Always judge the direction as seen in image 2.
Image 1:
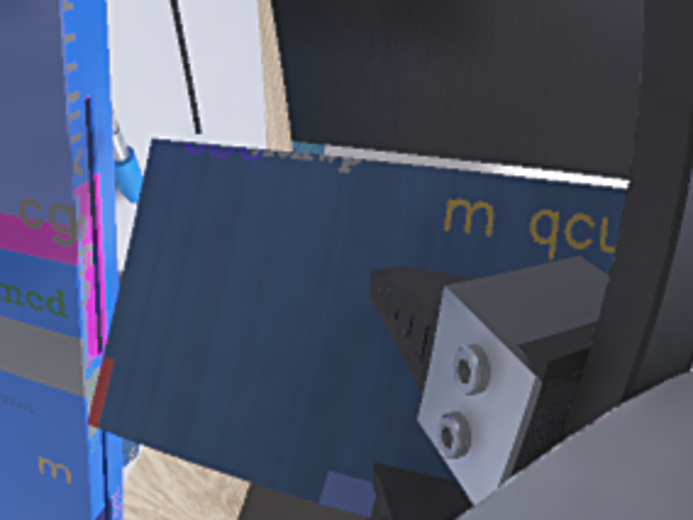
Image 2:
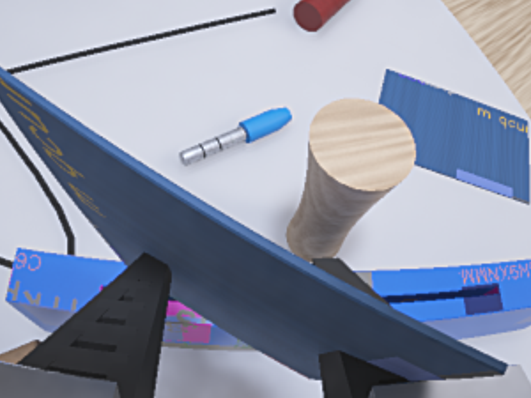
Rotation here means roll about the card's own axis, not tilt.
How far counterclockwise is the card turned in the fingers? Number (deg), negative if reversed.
-31

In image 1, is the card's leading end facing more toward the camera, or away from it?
Away

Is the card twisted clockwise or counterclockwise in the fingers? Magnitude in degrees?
Clockwise, 31°

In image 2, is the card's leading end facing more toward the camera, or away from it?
Away
